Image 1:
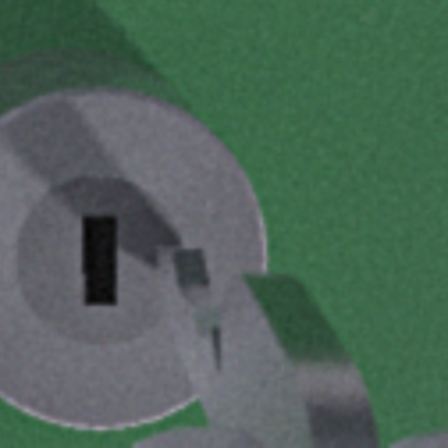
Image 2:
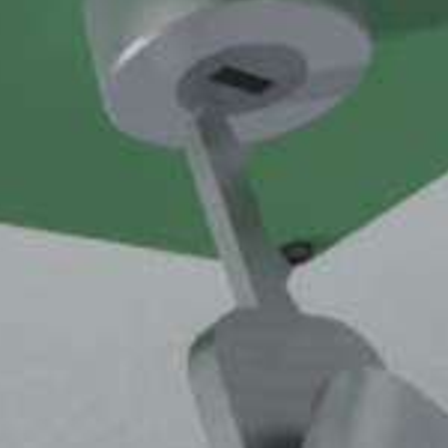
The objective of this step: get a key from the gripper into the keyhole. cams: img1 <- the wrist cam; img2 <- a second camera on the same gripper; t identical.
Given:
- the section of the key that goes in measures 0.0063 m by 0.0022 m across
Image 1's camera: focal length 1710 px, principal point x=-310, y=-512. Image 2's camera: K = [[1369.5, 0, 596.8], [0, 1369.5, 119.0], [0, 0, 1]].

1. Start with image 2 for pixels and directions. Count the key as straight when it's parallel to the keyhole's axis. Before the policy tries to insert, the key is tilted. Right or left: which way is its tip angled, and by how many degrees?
Left, 4 degrees
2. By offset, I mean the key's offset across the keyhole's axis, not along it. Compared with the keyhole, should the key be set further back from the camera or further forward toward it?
Further forward
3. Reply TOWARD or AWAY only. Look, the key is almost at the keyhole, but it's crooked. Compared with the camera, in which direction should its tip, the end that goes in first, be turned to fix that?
TOWARD
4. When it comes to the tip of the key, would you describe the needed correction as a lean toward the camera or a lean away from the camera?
Toward
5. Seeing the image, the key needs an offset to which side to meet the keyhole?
The right
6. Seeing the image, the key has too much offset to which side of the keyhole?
The left
